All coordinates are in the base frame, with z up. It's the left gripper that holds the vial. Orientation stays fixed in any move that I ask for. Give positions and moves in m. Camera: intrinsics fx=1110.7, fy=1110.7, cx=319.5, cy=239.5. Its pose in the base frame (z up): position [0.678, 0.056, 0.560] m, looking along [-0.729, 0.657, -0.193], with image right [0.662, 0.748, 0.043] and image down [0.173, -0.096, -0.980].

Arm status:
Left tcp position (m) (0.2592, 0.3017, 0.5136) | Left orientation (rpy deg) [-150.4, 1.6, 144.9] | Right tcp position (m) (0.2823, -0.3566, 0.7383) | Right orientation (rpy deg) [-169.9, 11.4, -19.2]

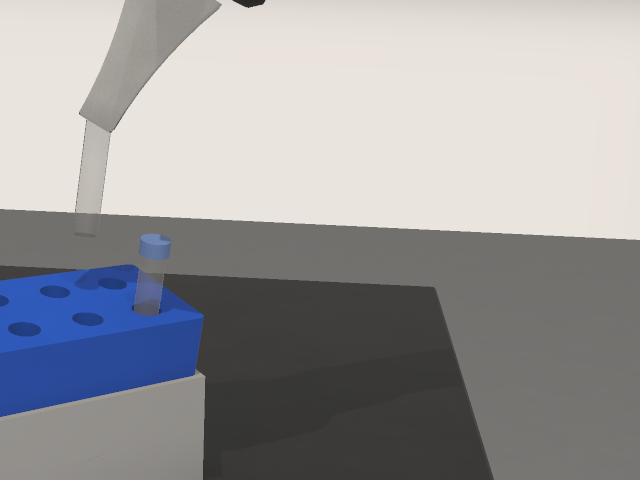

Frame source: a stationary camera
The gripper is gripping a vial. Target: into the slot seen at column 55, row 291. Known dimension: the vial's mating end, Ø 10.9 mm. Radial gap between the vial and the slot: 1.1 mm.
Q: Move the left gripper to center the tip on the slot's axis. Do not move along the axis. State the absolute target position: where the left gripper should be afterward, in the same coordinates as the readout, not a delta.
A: (0.2590, 0.2901, 0.5136)
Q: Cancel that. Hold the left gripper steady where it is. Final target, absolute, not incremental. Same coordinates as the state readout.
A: (0.2592, 0.3017, 0.5136)
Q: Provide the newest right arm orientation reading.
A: [-169.9, 11.4, -19.2]
